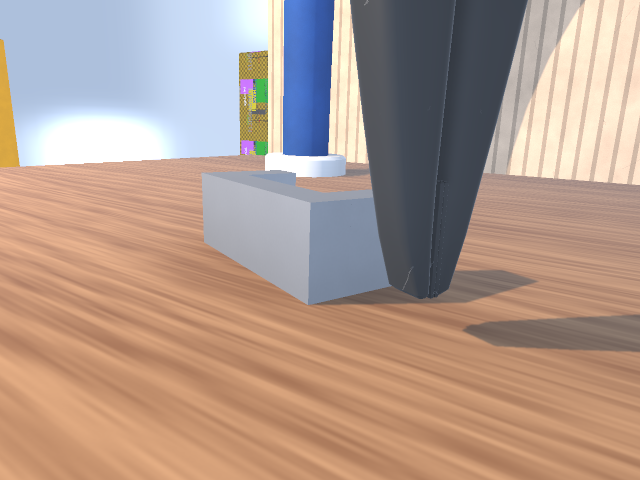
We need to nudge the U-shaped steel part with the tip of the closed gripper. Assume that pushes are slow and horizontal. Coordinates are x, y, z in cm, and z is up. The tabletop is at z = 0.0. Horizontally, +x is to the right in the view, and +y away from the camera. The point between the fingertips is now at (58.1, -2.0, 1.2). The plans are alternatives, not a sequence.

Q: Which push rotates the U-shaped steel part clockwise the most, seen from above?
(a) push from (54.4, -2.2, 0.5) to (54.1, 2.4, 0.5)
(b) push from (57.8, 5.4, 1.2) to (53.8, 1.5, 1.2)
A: (b)

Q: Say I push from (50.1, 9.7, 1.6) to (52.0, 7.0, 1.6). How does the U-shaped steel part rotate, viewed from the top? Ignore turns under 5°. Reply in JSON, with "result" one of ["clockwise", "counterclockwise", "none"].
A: {"result": "none"}

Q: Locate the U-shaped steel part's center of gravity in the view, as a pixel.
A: (279, 223)
